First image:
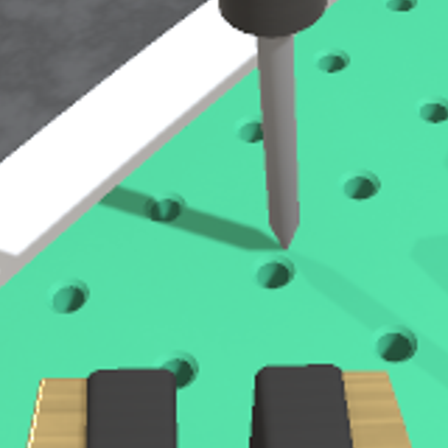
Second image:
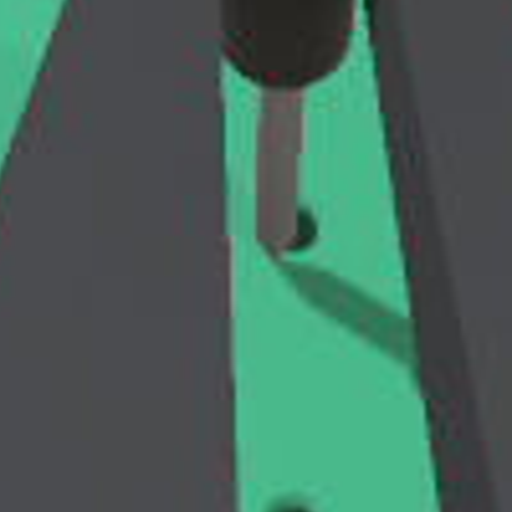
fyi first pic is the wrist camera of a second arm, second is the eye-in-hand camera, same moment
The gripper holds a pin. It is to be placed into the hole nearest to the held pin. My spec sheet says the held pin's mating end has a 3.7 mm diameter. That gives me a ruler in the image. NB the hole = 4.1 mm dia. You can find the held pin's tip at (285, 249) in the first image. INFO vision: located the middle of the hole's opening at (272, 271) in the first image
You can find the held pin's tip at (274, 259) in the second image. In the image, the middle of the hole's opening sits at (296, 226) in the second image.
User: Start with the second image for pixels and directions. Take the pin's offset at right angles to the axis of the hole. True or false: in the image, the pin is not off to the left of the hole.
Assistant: False

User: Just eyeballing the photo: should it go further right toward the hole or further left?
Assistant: It should go further right.

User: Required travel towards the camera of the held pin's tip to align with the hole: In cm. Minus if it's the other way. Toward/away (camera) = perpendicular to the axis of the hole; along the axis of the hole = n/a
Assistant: -0.33

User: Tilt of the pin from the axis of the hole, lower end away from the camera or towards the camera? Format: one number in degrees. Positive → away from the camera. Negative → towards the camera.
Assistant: -3

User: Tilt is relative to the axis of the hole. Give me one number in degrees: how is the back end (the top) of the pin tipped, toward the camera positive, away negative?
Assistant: -3°
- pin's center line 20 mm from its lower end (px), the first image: (280, 141)
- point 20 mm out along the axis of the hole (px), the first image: (262, 157)
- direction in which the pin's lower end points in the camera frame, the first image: [0.03, 0.58, 0.81]
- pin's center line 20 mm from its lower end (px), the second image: (278, 153)
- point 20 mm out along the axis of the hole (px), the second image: (304, 132)
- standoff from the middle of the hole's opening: 0.02 cm
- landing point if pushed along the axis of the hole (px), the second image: (274, 259)
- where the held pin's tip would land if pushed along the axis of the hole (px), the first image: (285, 249)
